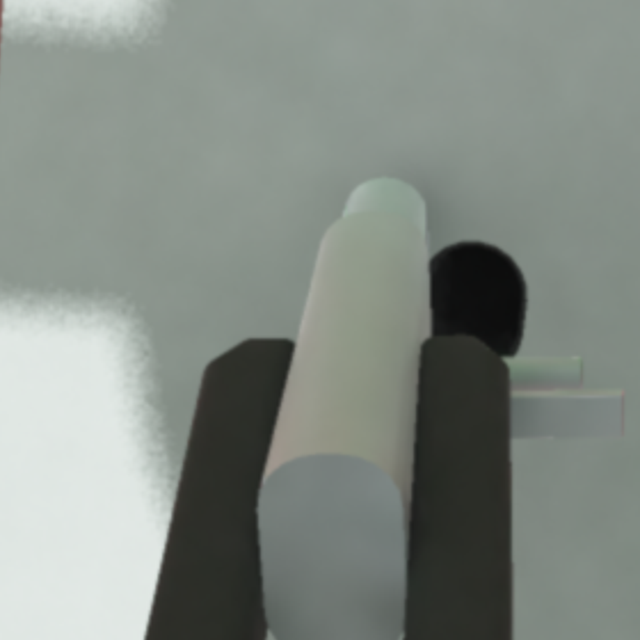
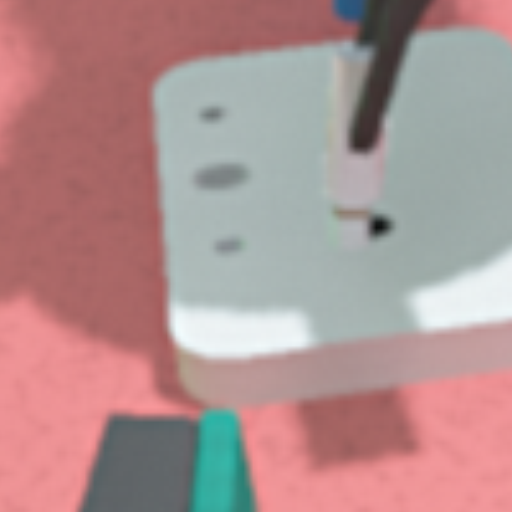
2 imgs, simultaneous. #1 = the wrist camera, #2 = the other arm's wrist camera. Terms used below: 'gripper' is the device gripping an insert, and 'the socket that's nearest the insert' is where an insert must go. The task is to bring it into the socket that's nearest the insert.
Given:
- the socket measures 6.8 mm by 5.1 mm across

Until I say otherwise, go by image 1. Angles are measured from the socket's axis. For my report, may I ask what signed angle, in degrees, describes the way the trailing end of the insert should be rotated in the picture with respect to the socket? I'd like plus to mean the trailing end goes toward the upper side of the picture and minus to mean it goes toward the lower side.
+11°
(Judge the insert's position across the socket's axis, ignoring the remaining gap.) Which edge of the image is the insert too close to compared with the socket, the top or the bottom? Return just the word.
top
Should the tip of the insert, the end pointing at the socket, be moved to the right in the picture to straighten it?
Yes
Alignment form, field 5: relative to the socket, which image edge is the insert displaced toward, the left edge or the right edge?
Left edge
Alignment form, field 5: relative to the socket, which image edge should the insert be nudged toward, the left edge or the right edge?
Right edge
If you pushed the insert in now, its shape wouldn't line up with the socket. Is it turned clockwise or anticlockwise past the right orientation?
It's turned anticlockwise past it.
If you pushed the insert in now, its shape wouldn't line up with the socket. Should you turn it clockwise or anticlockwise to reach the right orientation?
Turn it clockwise.
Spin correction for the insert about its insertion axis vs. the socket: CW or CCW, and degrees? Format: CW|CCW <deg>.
CW 7
